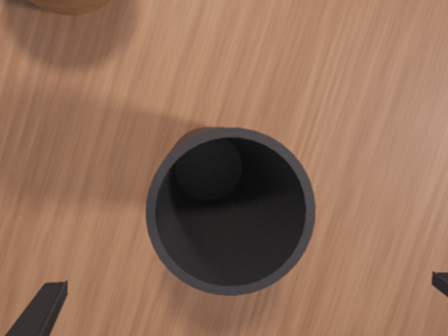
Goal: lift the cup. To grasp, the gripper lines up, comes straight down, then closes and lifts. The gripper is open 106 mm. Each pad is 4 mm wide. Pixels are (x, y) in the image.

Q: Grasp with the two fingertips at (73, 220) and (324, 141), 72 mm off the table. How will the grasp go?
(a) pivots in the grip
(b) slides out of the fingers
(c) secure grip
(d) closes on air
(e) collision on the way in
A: c
